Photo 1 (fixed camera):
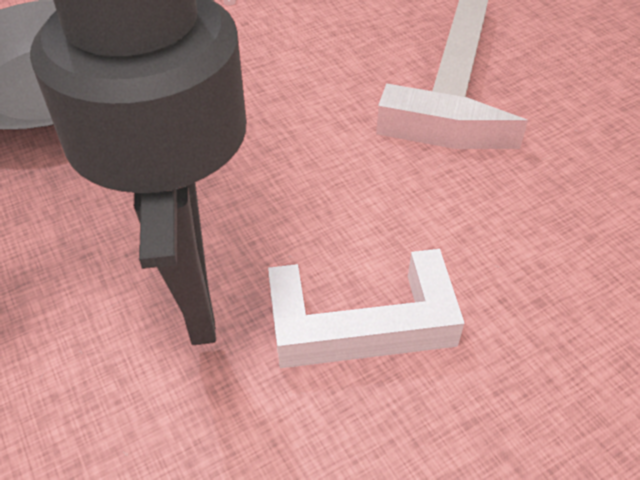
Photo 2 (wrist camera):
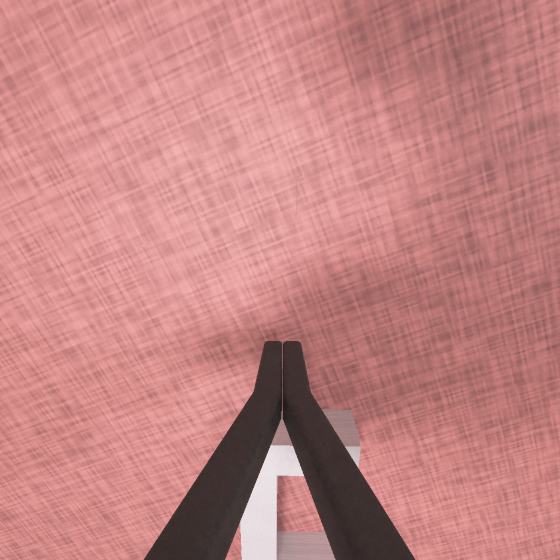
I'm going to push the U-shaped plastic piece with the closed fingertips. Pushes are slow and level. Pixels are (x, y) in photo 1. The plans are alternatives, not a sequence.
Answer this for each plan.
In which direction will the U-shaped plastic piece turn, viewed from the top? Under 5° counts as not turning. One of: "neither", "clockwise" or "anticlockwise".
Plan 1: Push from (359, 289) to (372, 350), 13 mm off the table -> neither
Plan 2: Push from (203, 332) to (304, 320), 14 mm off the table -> neither
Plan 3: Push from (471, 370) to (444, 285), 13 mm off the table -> anticlockwise
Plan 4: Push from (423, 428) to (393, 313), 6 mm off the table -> anticlockwise
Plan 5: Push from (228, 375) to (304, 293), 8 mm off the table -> clockwise
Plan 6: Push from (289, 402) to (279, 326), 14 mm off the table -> clockwise
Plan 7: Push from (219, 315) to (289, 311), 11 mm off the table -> neither
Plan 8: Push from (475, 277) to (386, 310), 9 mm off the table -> neither
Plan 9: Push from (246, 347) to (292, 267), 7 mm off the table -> clockwise
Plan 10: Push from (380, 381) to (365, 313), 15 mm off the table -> neither
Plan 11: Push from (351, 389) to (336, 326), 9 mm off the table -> clockwise
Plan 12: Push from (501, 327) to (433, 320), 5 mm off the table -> neither
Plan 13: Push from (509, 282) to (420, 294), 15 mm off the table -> neither
